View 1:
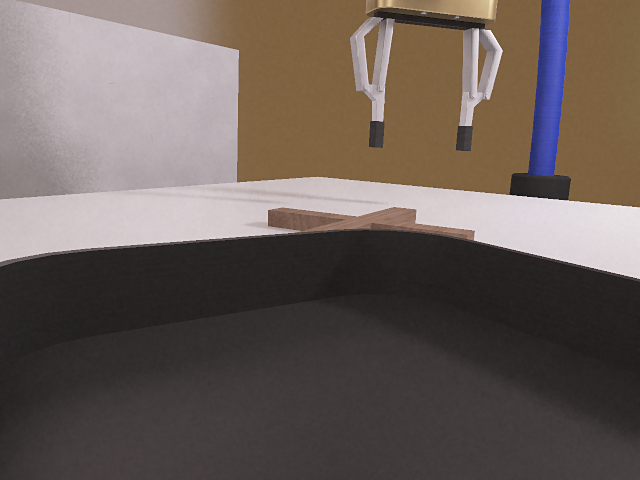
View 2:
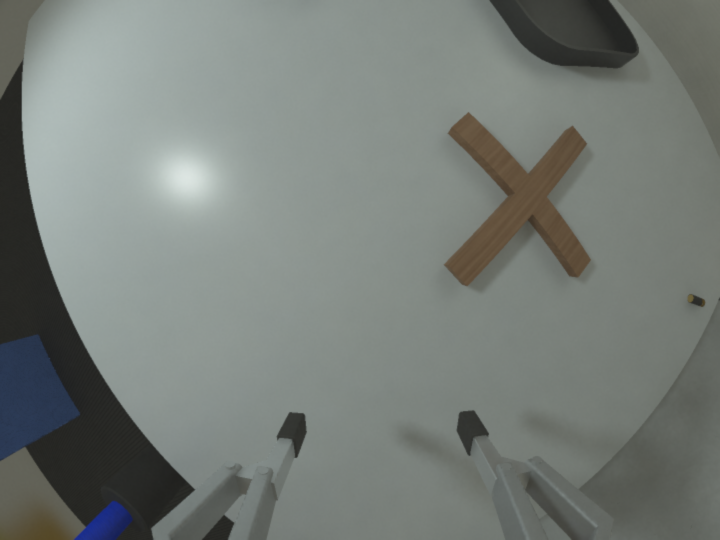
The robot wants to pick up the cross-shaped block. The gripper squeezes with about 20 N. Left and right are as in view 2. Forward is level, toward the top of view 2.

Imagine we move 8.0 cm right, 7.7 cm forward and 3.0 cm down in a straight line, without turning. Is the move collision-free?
Yes.
